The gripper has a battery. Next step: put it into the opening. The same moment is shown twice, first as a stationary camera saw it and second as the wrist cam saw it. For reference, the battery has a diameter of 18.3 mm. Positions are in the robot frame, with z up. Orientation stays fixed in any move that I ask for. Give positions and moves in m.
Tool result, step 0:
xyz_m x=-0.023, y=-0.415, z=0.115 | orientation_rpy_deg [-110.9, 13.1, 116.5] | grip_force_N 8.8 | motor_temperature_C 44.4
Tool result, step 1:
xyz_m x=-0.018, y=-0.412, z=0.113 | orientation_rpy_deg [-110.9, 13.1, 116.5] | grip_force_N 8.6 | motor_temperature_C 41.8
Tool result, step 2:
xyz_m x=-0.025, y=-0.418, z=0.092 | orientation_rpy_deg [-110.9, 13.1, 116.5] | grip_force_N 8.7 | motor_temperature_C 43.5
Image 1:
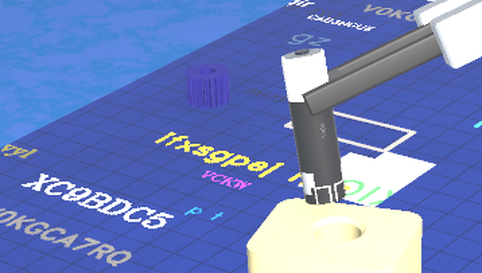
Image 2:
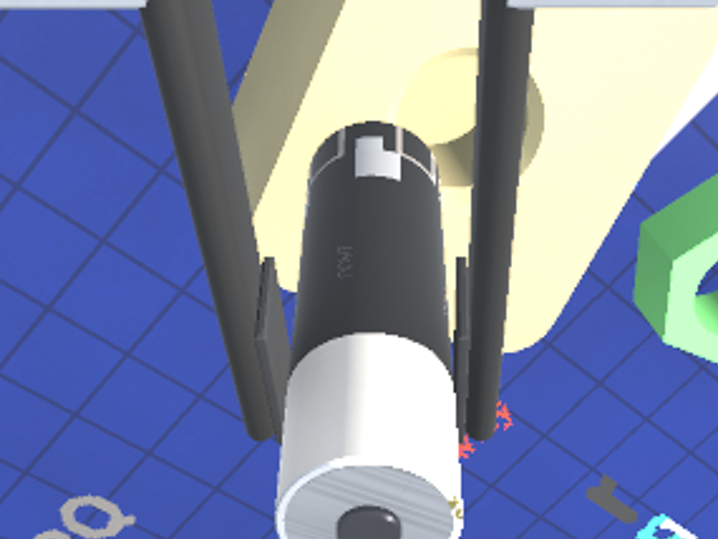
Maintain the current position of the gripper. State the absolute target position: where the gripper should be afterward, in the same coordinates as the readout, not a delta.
x=-0.025, y=-0.418, z=0.092
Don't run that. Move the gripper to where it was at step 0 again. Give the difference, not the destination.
x=0.002, y=0.003, z=0.023
